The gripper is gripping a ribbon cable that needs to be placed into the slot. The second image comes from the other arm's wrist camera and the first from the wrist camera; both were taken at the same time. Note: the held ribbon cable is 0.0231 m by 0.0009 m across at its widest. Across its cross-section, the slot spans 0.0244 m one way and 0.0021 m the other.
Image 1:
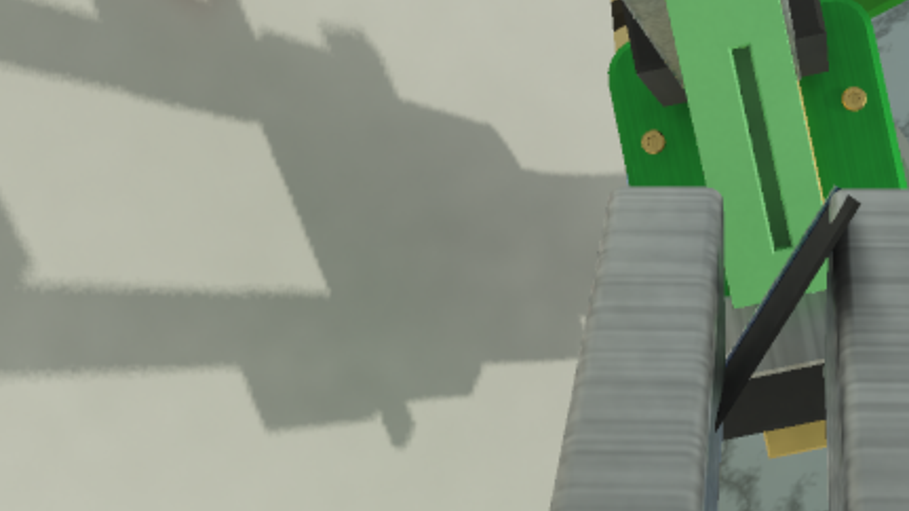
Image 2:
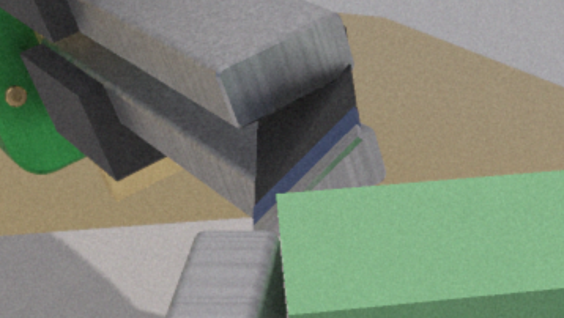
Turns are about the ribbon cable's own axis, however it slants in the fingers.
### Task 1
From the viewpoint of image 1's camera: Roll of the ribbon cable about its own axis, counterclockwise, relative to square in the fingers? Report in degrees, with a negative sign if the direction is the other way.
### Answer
-31.7
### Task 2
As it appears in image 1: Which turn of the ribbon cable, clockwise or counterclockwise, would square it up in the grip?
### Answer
counterclockwise
